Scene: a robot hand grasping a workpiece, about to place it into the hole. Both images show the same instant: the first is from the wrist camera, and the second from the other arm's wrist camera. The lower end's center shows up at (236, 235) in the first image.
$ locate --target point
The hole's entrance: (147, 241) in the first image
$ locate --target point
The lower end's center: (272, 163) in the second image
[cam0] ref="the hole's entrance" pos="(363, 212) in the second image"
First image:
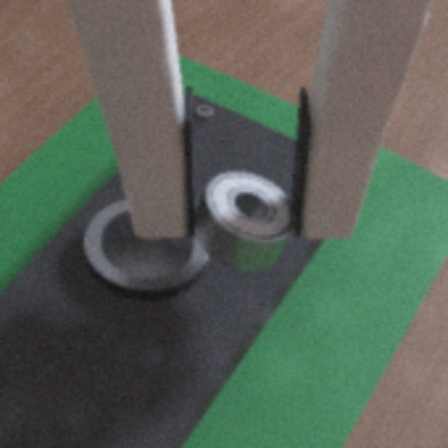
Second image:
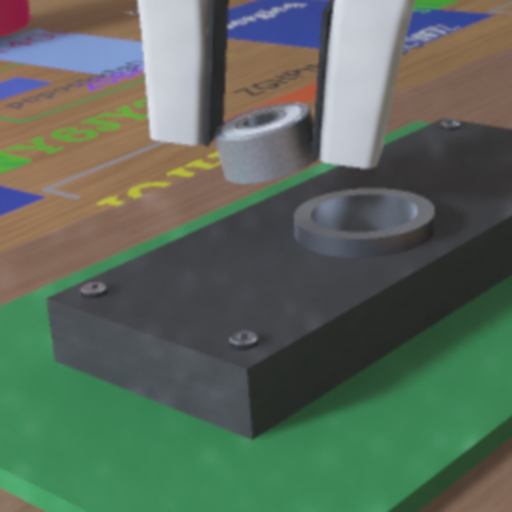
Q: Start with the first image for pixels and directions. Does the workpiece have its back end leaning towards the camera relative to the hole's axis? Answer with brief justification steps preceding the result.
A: Lower end at (236, 235)
10 mm back along its center line: (254, 198)
If it were straight, that would be at (245, 198)
The difference has a component of 2.0 px away from the camera
At about 3.86 px/mm, that's 2.0 / 3.86 = 0.5 mm
Its back end leans asin(0.5 / 10) = 3° that way, so its lower end points towards the camera
=> no

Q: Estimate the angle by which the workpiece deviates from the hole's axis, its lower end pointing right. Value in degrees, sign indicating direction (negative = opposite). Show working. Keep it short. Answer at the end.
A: Lower end at (236, 235)
10 mm back along its center line: (254, 198)
If it were straight, that would be at (245, 198)
The difference has a component of 9.7 px right
At about 5.6 px/mm, that's 9.7 / 5.6 = 1.7 mm
Its back end leans asin(1.7 / 10) = 10° that way, so its lower end points left
=> -10
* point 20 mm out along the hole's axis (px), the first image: (155, 167)
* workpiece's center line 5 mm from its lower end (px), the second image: (265, 137)
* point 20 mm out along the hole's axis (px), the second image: (358, 101)
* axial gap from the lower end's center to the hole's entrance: 7.8 mm
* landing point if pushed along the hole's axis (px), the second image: (275, 204)
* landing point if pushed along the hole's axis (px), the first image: (230, 261)
